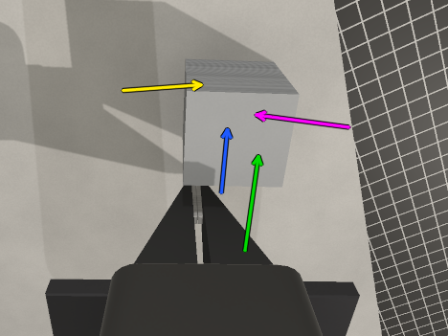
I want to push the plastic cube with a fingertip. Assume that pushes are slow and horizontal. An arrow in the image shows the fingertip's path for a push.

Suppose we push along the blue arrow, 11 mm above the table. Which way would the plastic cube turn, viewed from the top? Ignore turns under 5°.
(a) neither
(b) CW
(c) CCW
a
